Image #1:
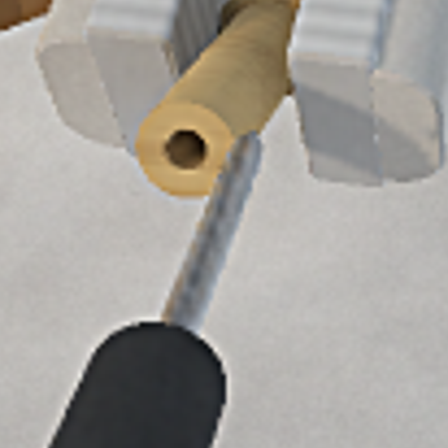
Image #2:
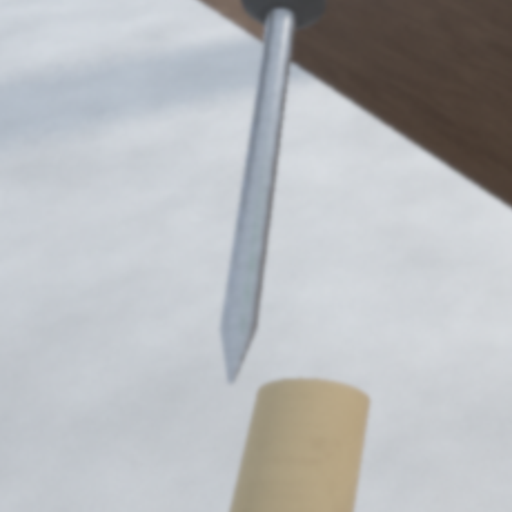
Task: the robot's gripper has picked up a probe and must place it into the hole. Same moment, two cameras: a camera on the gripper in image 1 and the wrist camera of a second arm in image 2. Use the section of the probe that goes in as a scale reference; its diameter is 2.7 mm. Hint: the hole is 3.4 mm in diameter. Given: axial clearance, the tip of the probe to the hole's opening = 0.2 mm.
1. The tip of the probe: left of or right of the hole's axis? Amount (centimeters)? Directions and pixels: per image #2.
left, 0.60 cm
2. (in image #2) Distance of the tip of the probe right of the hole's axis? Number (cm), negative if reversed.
-0.60
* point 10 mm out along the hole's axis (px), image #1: [144, 202]
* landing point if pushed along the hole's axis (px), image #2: [230, 386]
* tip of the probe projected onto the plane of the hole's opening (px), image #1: [255, 130]
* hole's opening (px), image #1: [185, 150]
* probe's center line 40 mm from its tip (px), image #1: [148, 405]
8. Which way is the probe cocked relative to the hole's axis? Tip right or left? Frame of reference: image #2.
right
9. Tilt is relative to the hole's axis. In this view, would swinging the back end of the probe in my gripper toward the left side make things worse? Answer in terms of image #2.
Yes
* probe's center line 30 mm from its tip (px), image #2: [275, 63]
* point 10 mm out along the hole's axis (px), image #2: [338, 272]
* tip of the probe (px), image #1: [254, 131]
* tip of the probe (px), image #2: [230, 383]
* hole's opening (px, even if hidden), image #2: [314, 397]
